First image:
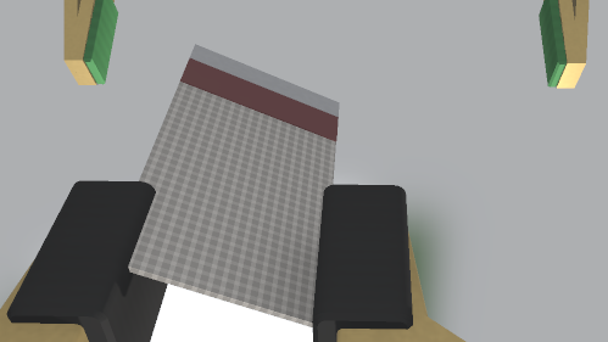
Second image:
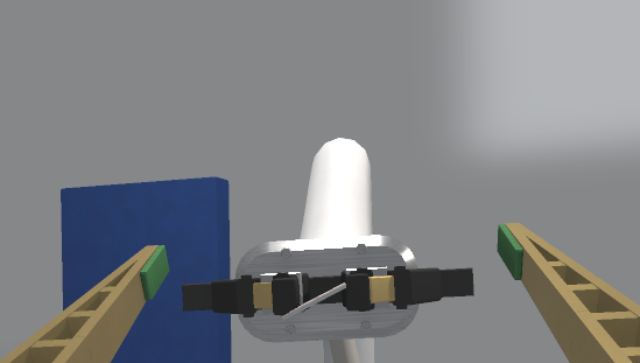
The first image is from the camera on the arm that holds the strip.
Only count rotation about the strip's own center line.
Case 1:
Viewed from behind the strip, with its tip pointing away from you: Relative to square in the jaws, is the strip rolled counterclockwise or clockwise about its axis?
clockwise
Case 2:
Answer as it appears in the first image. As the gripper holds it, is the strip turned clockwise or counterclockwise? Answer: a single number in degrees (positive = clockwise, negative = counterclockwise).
24.3
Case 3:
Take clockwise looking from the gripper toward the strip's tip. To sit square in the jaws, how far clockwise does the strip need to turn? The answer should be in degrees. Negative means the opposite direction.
-24.3
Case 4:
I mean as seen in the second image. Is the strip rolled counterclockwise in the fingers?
yes
